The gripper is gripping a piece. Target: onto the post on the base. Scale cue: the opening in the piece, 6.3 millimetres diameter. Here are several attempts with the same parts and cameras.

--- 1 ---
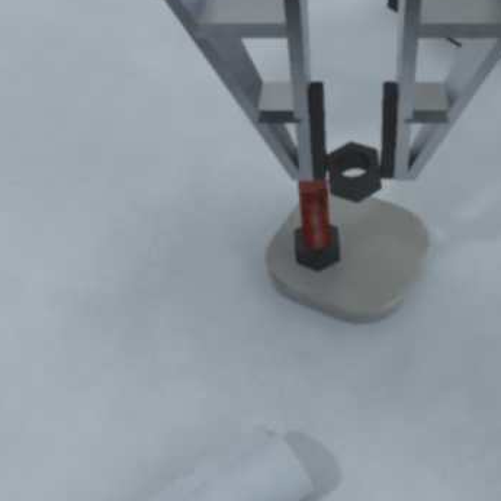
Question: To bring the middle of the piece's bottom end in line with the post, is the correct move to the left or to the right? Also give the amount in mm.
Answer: Left, 8.1 mm
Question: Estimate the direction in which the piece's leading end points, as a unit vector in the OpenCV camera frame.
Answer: [0.07, 0.53, 0.84]
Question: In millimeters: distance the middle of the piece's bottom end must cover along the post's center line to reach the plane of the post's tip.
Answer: 3.3 mm

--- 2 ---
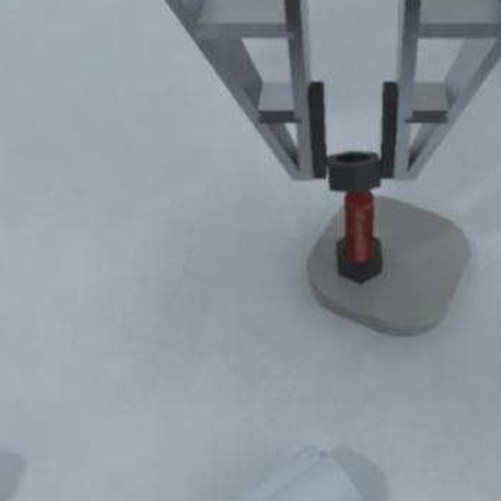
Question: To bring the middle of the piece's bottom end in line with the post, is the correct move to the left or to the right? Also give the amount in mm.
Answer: Right, 0.9 mm
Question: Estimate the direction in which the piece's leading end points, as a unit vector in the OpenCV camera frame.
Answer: [0.06, 0.90, 0.44]
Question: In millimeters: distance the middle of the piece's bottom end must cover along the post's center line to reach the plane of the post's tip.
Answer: 4.6 mm

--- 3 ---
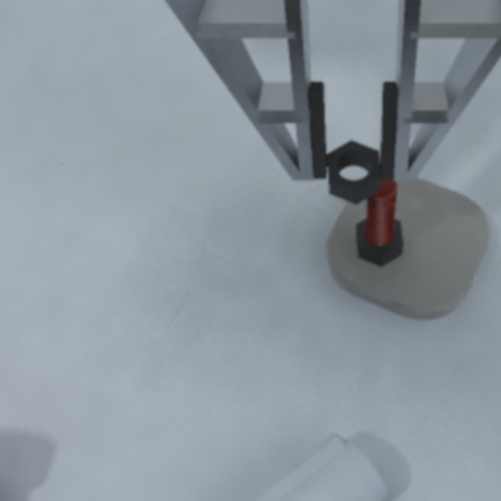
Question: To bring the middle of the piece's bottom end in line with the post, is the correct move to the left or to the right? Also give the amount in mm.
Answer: Right, 5.4 mm
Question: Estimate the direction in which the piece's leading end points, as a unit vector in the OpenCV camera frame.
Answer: [0.00, 0.40, 0.92]
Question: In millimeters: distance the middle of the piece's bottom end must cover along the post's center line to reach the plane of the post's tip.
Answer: 1.7 mm

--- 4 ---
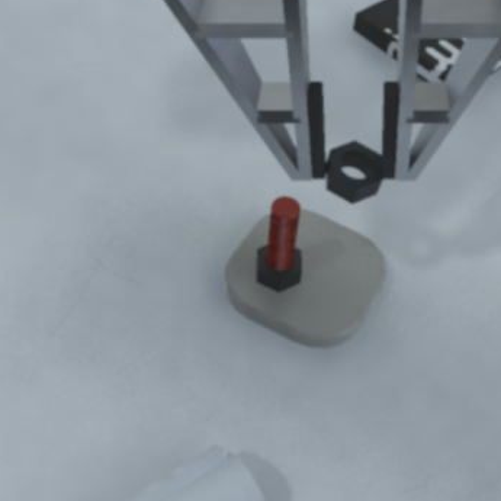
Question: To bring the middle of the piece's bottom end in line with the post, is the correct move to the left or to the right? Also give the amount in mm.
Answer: Left, 11.4 mm
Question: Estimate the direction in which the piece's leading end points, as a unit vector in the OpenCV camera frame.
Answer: [-0.22, 0.45, 0.86]
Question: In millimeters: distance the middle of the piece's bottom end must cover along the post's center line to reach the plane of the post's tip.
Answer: 9.4 mm

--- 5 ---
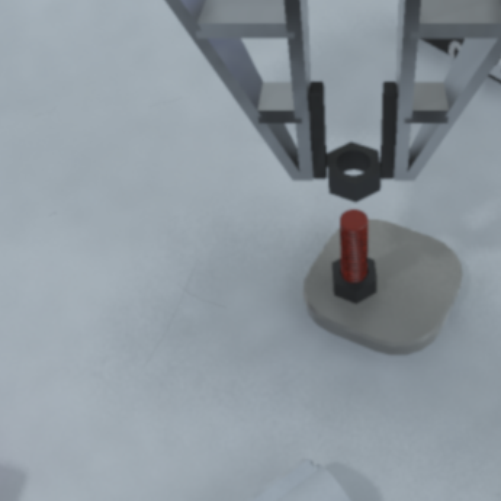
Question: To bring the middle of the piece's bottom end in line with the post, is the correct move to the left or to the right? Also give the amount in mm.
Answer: 0.0 mm
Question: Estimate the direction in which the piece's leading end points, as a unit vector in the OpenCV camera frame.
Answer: [0.00, 0.58, 0.82]
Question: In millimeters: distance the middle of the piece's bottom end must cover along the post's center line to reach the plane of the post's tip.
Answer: 10.5 mm
